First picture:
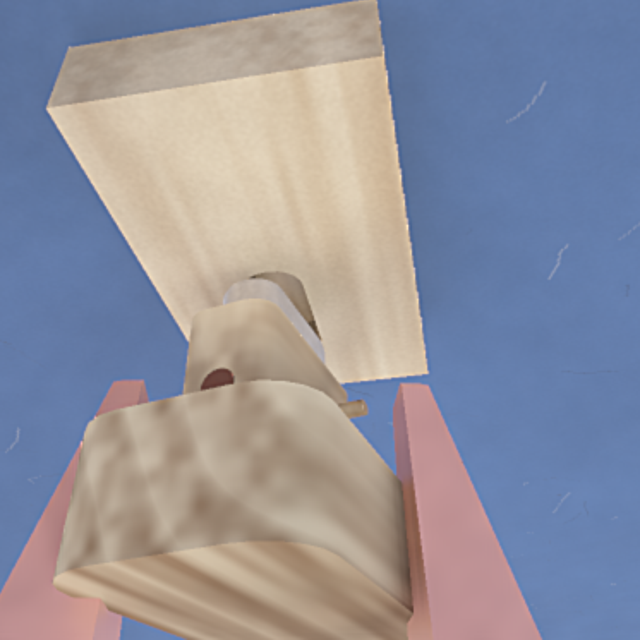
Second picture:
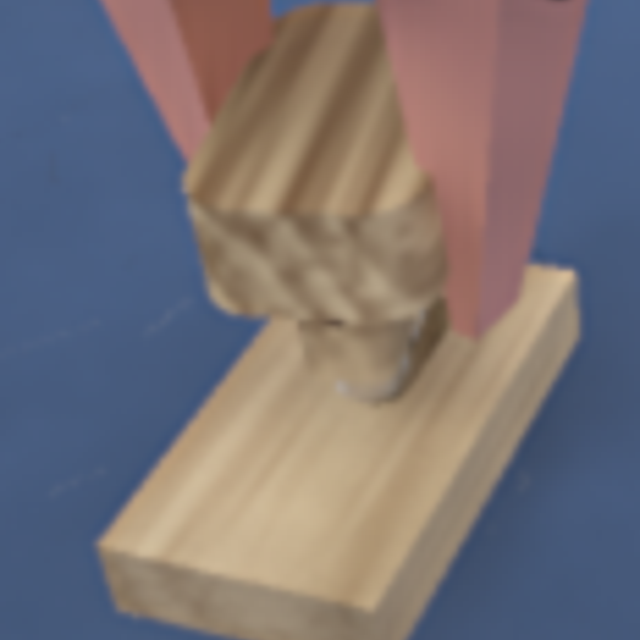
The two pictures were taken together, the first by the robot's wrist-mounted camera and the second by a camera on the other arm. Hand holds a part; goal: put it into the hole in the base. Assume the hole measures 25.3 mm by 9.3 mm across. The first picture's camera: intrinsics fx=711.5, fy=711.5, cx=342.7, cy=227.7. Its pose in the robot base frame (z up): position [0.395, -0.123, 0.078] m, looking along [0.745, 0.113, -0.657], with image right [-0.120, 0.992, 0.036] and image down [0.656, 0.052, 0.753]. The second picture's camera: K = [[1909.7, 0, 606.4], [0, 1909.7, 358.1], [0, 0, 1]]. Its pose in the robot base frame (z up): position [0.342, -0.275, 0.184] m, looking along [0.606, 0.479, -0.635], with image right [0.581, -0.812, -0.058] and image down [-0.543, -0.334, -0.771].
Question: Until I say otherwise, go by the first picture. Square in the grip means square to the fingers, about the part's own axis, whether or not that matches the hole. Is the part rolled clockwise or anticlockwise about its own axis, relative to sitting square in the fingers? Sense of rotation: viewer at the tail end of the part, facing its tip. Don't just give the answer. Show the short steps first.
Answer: Across its tip, its midline runs from [253, 327] to [301, 316]
Square in the fingers, that would run from [250, 321] to [303, 322]
So it's rolled about 25° anticlockwise
Answer: anticlockwise

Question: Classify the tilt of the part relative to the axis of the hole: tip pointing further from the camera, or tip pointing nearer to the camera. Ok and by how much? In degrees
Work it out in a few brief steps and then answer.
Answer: If it were straight, the part would be seen about 56° from end-on
It's seen about 57° from end-on
Its tail end leans 57 - 56 = 1° further from the camera, so its tip points nearer to the camera
Answer: nearer, 1°

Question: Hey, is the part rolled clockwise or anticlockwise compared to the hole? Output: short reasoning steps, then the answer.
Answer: Across its tip, its midline runs from [253, 327] to [301, 316]
Matched to the hole, that would run from [251, 325] to [303, 318]
So it's rolled about 11° anticlockwise
Answer: anticlockwise

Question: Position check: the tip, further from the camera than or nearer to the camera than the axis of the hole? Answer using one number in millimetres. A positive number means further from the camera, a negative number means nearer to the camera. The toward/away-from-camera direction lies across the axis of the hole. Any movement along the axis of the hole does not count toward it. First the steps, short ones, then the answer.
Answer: The first picture: tip at [277, 321], hole at [285, 318]
The second picture: tip at [383, 347], hole at [403, 347]
Let g be the gap along the axis, d the offset away from the first picture's camera, and s the offset to the right in the first picture
s ≈ -1.3 mm
In the first picture it looks 0.6 mm out along the axis: 0.83 g + 0.56 d = 0.6
In the second picture it looks -2.8 mm across the axis (right is positive): 0.69 d - 0.72 s = -2.8
Solving: g = 4.4 mm, d = -5.4 mm
Answer: -5.4

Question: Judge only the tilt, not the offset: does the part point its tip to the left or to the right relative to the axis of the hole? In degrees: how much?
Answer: 0°

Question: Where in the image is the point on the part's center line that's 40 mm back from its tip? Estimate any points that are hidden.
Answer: [268, 607]

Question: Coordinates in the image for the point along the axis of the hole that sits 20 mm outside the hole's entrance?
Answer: [282, 432]

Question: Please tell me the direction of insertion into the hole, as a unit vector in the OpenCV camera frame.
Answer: [-0.04, -0.75, 0.66]

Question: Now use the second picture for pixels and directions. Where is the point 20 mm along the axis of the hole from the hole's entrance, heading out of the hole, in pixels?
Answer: [385, 235]

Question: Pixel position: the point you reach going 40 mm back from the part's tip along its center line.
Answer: [343, 103]

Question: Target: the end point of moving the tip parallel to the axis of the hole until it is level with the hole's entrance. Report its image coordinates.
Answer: [387, 371]

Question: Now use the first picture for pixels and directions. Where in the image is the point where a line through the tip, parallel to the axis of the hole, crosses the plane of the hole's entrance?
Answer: [278, 299]
